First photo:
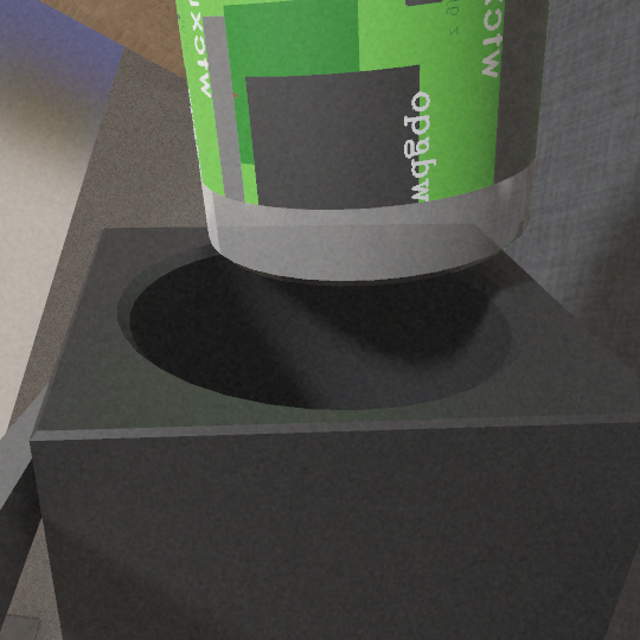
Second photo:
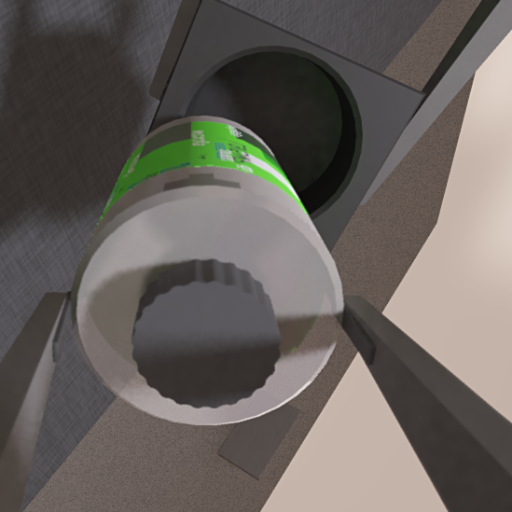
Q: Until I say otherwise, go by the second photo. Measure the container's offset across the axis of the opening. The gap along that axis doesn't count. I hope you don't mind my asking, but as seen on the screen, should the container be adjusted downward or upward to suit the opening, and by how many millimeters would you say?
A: Upward, 21 mm
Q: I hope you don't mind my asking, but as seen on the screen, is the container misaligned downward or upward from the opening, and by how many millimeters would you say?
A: Downward, 21 mm
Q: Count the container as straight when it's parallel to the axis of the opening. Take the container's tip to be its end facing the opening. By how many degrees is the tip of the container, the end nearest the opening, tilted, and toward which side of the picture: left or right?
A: 6° to the left
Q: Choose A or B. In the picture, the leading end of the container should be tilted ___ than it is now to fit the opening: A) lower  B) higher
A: A
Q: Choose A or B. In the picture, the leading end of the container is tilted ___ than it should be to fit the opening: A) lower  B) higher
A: B
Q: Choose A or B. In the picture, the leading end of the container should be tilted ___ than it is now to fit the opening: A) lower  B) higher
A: A
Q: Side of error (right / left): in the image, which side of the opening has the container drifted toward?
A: Left
